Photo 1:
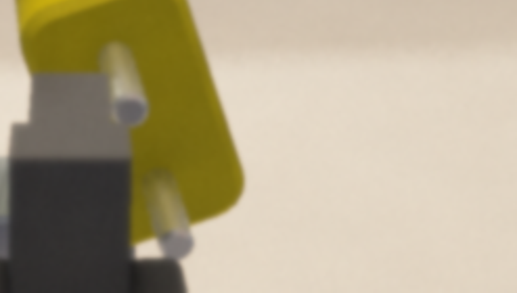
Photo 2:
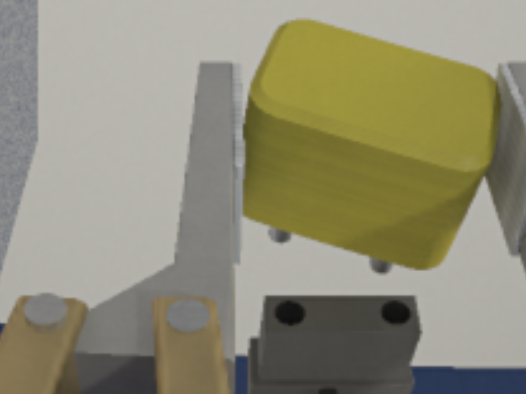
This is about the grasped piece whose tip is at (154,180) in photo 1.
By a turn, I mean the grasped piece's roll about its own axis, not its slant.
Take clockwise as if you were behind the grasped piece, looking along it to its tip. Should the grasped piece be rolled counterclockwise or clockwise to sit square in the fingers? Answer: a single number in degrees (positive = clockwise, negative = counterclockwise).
-19
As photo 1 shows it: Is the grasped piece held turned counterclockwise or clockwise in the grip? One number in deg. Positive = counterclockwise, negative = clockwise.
19
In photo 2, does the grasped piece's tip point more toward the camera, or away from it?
away
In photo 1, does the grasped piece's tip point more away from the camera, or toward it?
toward
